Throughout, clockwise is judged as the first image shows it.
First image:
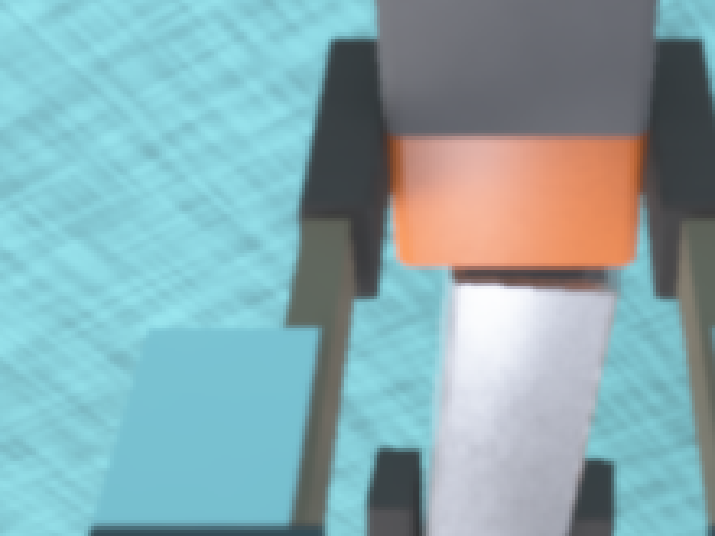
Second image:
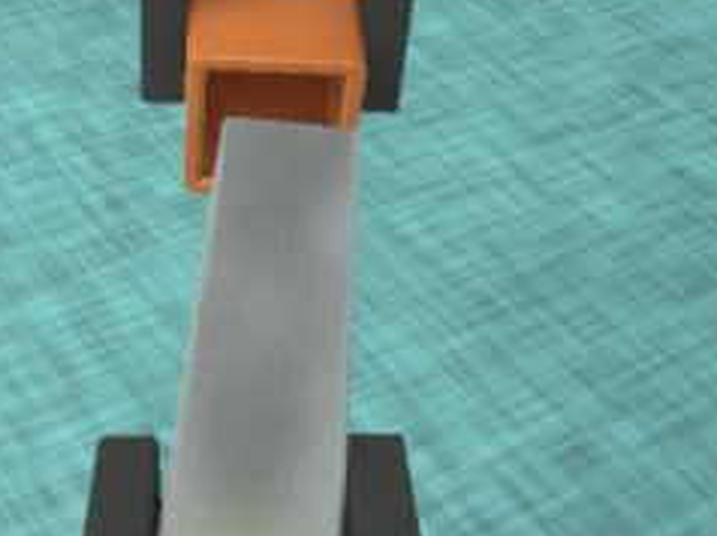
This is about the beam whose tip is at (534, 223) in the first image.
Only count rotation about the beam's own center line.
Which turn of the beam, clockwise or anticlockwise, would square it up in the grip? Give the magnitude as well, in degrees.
4° clockwise

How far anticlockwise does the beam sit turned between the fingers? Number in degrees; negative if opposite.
4
